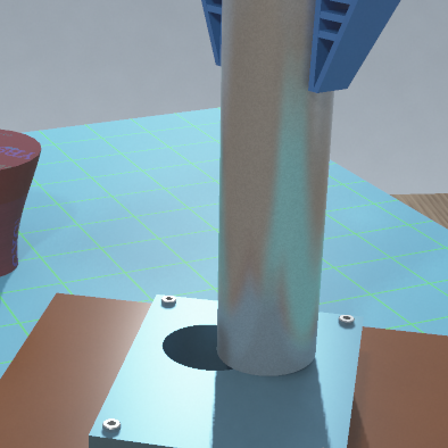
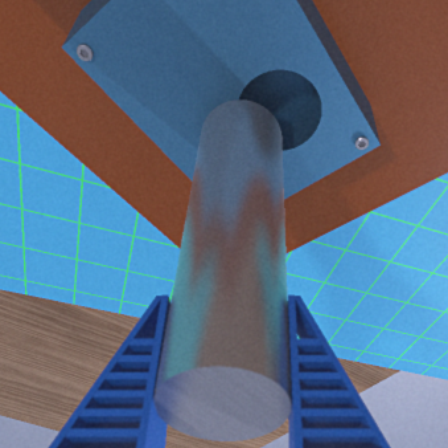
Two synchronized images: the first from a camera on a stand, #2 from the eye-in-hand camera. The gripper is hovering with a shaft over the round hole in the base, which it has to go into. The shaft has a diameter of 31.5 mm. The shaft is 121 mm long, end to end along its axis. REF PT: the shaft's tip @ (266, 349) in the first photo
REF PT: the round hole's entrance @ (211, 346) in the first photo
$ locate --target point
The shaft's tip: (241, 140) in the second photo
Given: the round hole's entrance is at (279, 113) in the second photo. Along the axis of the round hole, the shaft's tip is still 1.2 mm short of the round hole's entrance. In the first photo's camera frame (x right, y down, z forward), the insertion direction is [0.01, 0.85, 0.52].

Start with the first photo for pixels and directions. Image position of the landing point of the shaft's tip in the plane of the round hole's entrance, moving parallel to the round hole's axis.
(265, 352)
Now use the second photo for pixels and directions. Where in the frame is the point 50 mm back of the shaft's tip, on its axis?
(236, 219)
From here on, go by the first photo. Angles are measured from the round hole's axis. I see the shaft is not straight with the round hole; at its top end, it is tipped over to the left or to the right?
It is tipped to the left.
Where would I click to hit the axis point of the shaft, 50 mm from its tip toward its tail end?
(272, 206)
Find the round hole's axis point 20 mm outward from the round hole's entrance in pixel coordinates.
(214, 291)
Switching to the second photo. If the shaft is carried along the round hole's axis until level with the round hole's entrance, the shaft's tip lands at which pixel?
(241, 138)
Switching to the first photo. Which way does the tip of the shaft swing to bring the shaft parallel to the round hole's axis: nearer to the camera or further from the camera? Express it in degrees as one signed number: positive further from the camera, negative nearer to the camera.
-3
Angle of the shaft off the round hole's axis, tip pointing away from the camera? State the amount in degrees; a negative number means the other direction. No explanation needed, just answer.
3
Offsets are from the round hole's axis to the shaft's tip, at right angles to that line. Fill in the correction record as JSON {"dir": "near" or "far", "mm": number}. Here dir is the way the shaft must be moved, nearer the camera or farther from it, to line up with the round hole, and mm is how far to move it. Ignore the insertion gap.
{"dir": "far", "mm": 1.8}
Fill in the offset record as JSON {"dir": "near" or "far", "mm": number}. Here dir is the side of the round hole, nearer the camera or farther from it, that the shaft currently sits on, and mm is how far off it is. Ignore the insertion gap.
{"dir": "near", "mm": 1.8}
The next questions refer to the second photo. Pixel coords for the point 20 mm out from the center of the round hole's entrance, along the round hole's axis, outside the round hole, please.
(280, 143)
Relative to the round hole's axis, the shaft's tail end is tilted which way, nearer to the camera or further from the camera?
Nearer
